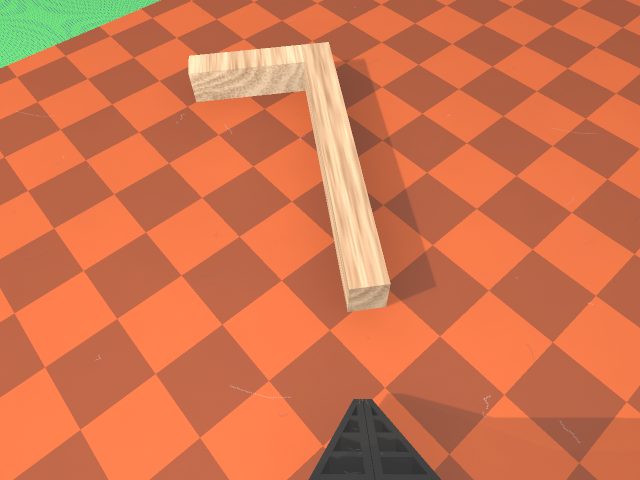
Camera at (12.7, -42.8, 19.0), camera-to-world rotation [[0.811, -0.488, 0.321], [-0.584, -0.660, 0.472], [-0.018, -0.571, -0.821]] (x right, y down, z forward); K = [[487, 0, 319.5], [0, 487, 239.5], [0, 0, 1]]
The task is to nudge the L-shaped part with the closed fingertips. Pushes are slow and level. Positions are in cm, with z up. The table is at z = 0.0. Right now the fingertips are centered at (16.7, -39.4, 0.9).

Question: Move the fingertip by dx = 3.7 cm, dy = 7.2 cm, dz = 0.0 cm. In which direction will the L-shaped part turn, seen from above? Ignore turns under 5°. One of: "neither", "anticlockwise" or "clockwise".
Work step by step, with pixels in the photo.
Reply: The push goes from (362, 408) to (326, 230).
In the photo, it goes mostly up.
The center of mass is at (309, 129).
The push's line passes through the center of mass.
Pushing up, through the center of mass, slides it with almost no turn.
Answer: neither

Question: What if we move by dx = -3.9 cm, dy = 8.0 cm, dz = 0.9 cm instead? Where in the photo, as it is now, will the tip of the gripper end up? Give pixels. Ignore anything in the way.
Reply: (161, 296)
